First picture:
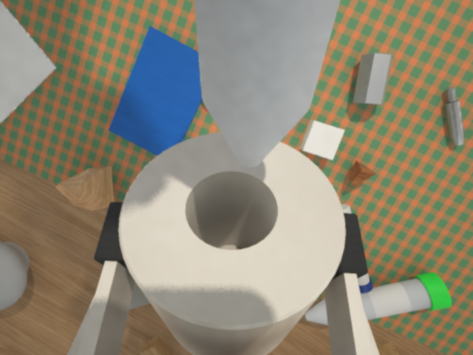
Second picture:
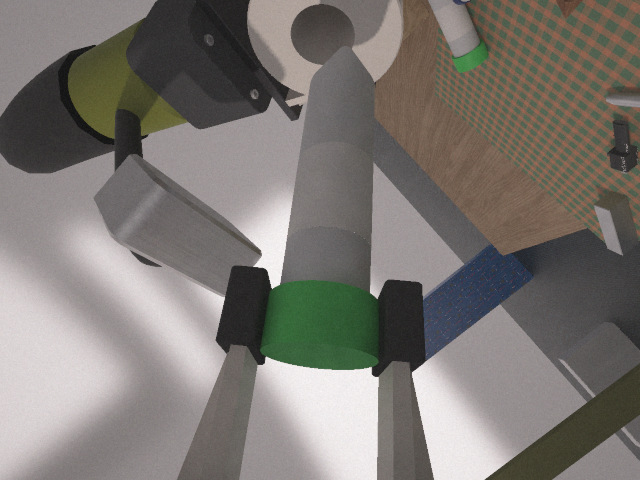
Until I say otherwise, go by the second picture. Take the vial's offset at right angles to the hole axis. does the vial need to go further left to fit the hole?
yes
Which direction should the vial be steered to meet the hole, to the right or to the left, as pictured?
It should be steered to the left.
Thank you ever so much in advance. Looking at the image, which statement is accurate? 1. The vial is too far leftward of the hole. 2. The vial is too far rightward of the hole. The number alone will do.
2
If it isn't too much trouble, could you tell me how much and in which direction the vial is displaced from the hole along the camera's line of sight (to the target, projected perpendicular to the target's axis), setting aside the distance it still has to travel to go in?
1.2 mm toward the camera
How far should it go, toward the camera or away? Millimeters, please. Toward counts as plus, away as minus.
-1.2 mm
